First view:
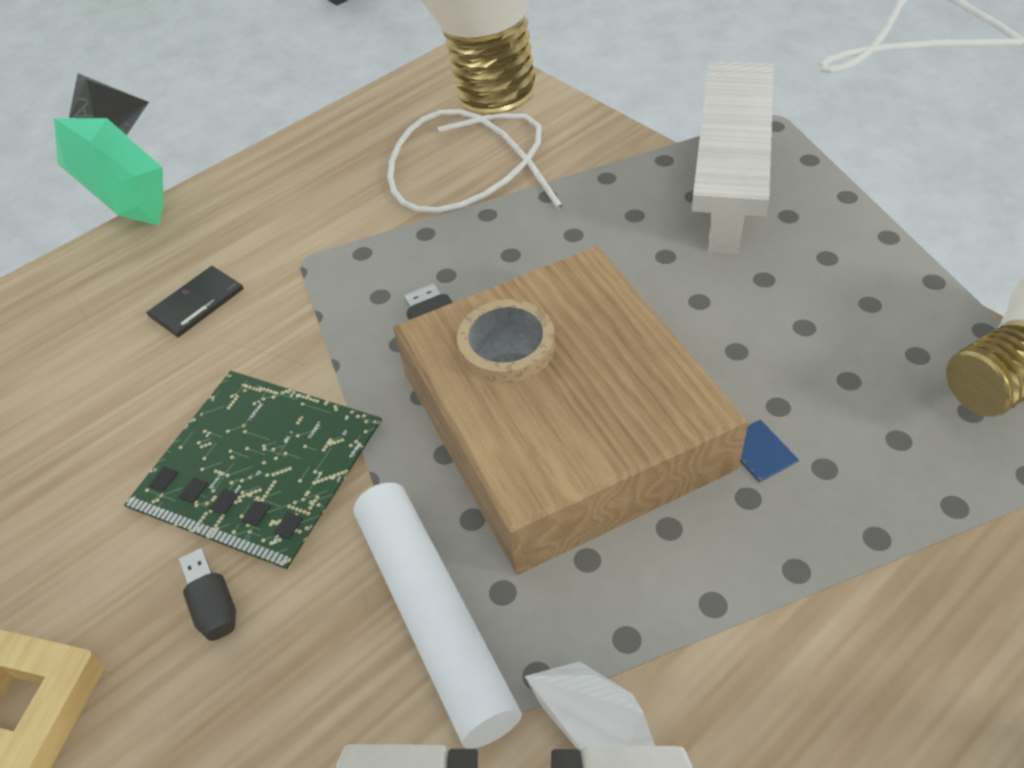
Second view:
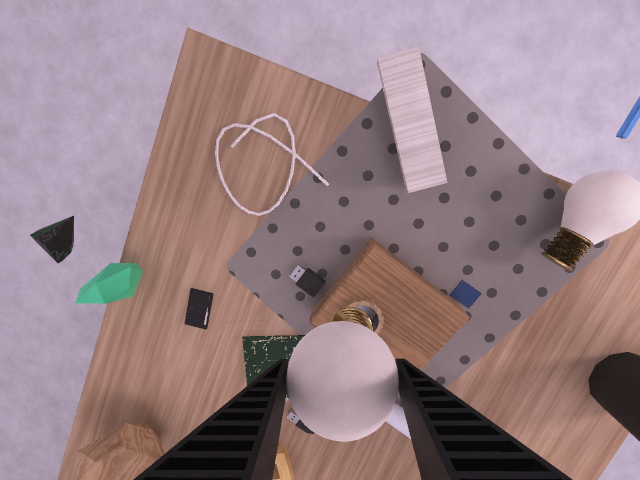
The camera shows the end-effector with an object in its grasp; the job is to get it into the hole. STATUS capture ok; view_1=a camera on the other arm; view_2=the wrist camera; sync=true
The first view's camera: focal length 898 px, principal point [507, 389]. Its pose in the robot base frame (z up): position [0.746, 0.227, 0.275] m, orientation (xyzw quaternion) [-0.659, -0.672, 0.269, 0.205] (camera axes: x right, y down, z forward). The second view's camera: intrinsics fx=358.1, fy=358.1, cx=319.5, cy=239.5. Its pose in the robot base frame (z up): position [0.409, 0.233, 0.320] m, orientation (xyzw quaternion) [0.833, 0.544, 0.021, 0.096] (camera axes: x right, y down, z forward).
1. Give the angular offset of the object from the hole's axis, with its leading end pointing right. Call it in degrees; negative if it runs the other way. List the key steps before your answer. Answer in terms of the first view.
Leading end at [497, 94]
20 mm back along its center line: [486, 34]
If it were straight, that would be at [491, 35]
The difference has a component of 5.1 px left
At about 3.33 px/mm, that's 5.1 / 3.33 = 1.5 mm
Its tail end leans asin(1.5 / 20) = 4° that way, so its leading end points right
Answer: +4
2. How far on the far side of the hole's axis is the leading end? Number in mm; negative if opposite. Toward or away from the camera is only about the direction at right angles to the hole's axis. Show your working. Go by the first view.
The first view: leading end at [497, 94], hole at [505, 334]
The second view: leading end at [351, 326], hole at [362, 320]
Let g be the gap along the axis, d the offset away from the first view's camera, and s the offset to the right in the first view
s ≈ 6.1 mm
In the first view it looks 75.6 mm out along the axis: 0.68 g + 0.73 d - 0.01 s = 75.6
In the second view it looks 2.8 mm out along the axis: 0.4 g - 0.84 d - 0.37 s = 2.8
Solving: g = 77.9 mm, d = 31.1 mm
Answer: +31.1
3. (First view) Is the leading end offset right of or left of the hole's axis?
right
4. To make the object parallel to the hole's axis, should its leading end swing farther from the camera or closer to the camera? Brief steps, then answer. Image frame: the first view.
If it were straight, the object would be seen about 58° from end-on
It's seen about 61° from end-on
Its tail end leans 61 - 58 = 3° farther from the camera, so its leading end points closer to the camera
Answer: farther
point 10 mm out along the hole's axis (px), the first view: [503, 314]
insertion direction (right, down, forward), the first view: [0.08, 0.63, 0.77]
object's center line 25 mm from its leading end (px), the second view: [348, 345]
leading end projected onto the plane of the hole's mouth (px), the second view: [350, 286]
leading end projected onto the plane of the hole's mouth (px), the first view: [515, 274]
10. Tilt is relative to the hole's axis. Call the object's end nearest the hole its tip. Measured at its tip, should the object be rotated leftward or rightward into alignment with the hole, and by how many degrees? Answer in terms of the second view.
Leftward, 5°
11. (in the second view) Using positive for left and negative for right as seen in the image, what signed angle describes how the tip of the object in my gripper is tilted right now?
-5°
